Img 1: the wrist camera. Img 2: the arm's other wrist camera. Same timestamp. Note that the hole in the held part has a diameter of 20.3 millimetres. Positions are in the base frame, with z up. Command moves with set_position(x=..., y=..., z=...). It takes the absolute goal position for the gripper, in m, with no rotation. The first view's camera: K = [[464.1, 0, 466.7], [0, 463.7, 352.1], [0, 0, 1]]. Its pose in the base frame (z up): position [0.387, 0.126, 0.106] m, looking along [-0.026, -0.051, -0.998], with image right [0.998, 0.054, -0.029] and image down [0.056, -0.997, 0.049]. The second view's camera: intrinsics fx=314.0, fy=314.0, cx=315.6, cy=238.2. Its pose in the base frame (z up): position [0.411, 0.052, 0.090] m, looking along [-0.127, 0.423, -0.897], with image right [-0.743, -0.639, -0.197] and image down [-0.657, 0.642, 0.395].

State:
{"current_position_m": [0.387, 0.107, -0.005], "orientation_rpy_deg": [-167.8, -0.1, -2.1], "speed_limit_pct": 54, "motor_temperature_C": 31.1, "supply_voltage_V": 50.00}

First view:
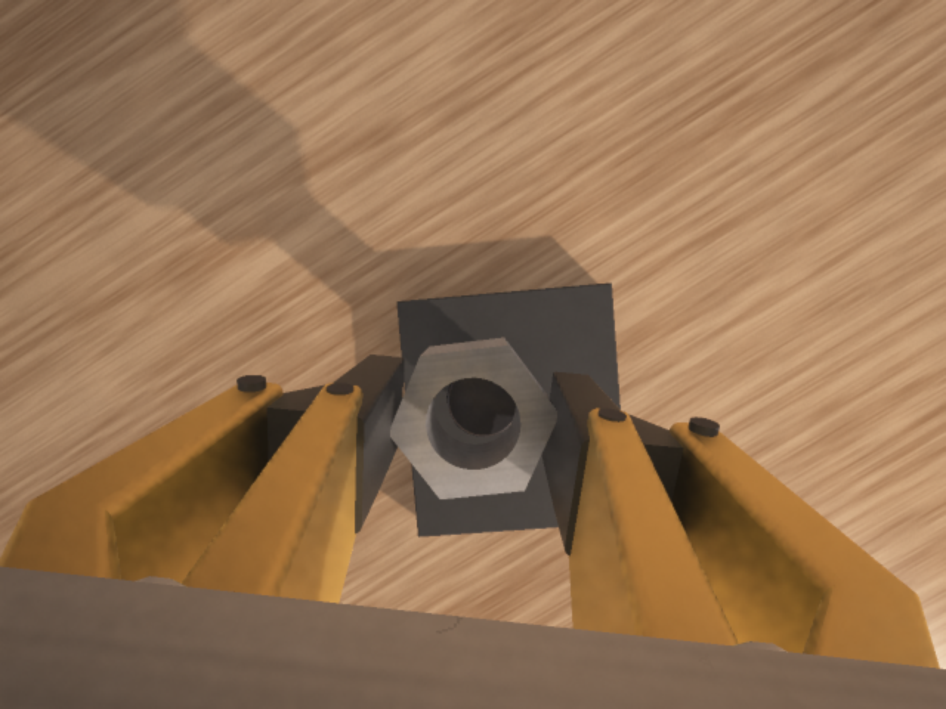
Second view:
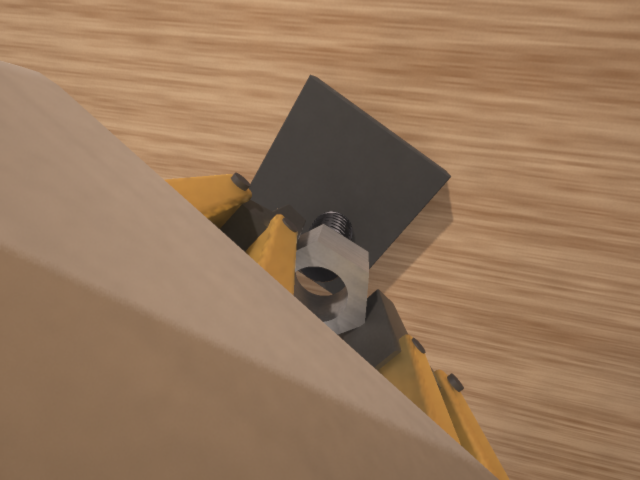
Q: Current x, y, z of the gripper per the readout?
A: [0.387, 0.107, -0.005]
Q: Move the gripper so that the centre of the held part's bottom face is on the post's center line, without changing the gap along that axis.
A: set_position(x=0.389, y=0.107, z=-0.005)
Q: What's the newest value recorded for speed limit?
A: 54%
